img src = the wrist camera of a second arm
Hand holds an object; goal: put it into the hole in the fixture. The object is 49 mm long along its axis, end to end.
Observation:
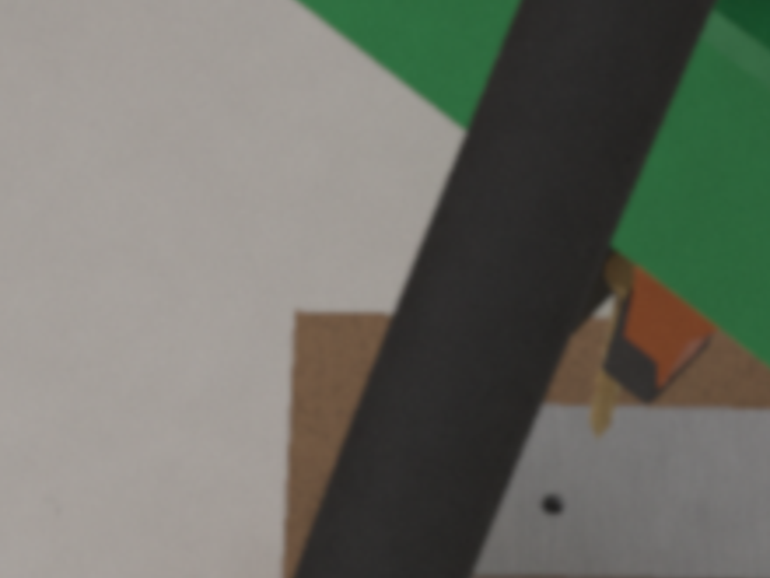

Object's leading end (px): [596, 438]
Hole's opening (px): [553, 504]
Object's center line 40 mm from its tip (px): [627, 301]
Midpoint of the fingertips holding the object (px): [614, 323]
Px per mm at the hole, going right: 5.7
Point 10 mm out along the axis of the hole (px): [558, 477]
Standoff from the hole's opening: 25.1 mm
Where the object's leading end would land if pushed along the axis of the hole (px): [581, 508]
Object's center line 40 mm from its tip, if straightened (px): [626, 301]
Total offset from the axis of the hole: 4.9 mm
